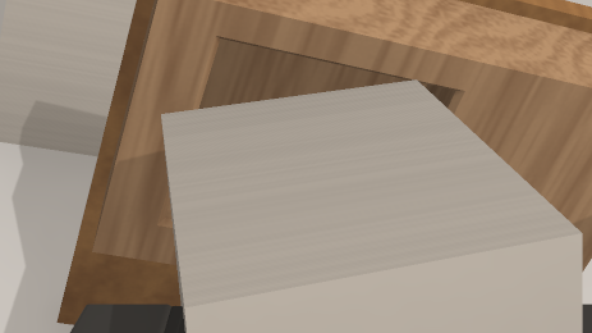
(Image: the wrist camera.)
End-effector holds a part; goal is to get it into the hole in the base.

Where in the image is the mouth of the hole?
[306, 160]

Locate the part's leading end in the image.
[302, 216]

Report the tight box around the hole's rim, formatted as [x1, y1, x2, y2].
[164, 42, 457, 258]

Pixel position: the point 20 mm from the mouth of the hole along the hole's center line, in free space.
[310, 257]

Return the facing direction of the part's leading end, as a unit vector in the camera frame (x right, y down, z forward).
[-0.26, -0.19, 0.95]

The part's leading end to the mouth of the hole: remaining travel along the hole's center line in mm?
12 mm

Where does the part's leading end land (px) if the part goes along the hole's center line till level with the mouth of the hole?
[299, 158]

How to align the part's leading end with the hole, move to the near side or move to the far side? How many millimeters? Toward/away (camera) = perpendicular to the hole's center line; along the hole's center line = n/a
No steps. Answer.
0 mm

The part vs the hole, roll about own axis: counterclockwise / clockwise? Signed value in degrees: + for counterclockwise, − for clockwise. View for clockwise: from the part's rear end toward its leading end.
+18

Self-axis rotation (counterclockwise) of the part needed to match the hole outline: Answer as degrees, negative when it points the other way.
-18

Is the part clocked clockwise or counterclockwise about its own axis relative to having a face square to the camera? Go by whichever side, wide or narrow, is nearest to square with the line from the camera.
Clockwise

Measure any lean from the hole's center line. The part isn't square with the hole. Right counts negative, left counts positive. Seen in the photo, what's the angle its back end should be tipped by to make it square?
10°

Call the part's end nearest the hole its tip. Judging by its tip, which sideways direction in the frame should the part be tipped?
Right

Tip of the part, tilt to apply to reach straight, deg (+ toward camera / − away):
20°

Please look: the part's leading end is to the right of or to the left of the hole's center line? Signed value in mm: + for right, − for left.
-1

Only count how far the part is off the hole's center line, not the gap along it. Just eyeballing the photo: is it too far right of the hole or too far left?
It's too far left.
